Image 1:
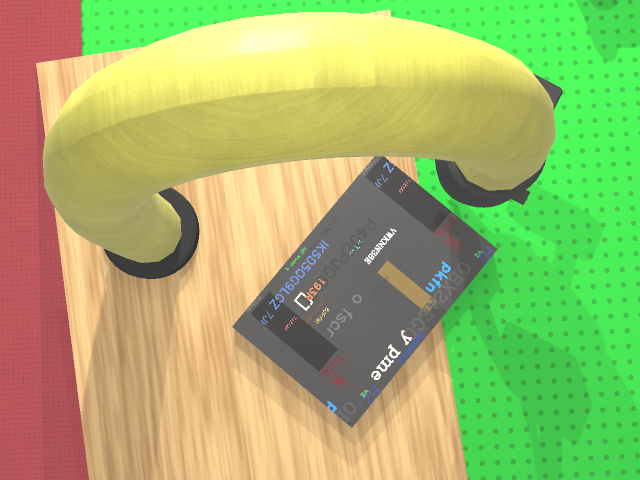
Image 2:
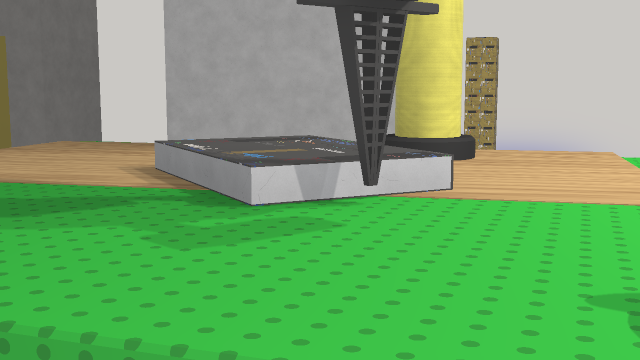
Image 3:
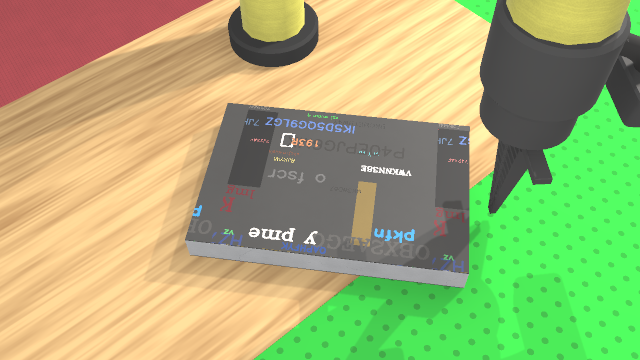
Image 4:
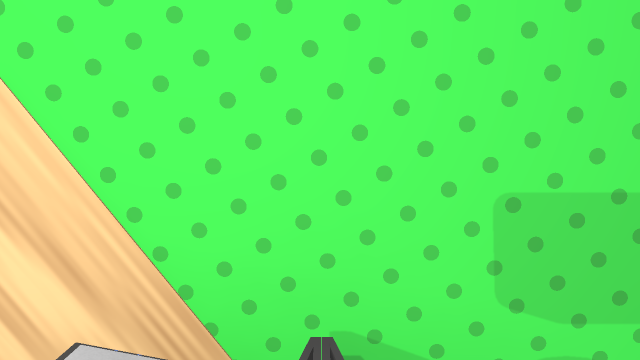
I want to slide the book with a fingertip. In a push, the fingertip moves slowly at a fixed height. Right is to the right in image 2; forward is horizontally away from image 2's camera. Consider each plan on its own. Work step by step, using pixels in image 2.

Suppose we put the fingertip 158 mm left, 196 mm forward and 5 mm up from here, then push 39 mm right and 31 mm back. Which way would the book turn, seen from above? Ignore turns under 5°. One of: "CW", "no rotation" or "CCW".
Center of mass: (287, 162)
Path: (169, 147) to (209, 151)
The line of the push goes through the center of mass.
That leaves almost no lever to turn it.
Answer: no rotation

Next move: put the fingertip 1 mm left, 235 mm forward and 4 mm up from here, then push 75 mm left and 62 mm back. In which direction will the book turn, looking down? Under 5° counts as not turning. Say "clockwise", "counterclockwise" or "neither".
Center of mass: (287, 162)
Path: (351, 145) to (263, 152)
Looking along the push, its line passes 61 mm right of the center of mass.
Pushing on the right turns it counterclockwise.
Answer: counterclockwise

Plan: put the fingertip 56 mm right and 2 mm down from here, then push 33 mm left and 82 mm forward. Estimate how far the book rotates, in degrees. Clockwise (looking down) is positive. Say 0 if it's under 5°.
Center of mass: (287, 162)
Path: (466, 188) to (395, 172)
Looking along the push, its line passes 60 mm right of the center of mass.
Pushing on the right turns it counterclockwise.
Answer: -12

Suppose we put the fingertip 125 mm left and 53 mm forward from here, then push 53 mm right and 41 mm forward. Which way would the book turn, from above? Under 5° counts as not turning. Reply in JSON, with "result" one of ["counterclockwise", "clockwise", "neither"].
Center of mass: (287, 162)
Path: (175, 174) to (261, 167)
Looking along the push, its line passes 3 mm right of the center of mass.
That leaves almost no lever to turn it.
Answer: {"result": "neither"}

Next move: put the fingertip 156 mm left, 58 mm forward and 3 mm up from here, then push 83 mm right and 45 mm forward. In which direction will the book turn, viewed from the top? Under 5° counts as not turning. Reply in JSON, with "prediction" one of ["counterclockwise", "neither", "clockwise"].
Center of mass: (287, 162)
Path: (129, 169) to (259, 162)
The line of the push goes through the center of mass.
That leaves almost no lever to turn it.
Answer: {"prediction": "neither"}

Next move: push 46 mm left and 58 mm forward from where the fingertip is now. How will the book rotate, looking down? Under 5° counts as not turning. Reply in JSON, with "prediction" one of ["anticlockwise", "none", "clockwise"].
Center of mass: (287, 162)
Path: (370, 185) to (294, 173)
Looking along the push, its line passes 29 mm left of the center of mass.
Pushing on the left turns it clockwise.
Answer: {"prediction": "clockwise"}

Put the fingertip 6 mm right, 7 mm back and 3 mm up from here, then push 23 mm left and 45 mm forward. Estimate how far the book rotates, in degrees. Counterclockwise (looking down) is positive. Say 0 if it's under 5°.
Center of mass: (287, 162)
Path: (382, 182) to (339, 172)
Looking along the push, its line passes 2 mm left of the center of mass.
That leaves almost no lever to turn it.
Answer: 0

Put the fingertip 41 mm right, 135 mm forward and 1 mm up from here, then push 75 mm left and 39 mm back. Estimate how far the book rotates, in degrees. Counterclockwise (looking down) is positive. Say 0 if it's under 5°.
Center of mass: (287, 162)
Path: (411, 160) to (313, 166)
Looking along the push, its line passes 23 mm left of the center of mass.
Pushing on the left turns it clockwise.
Answer: -16
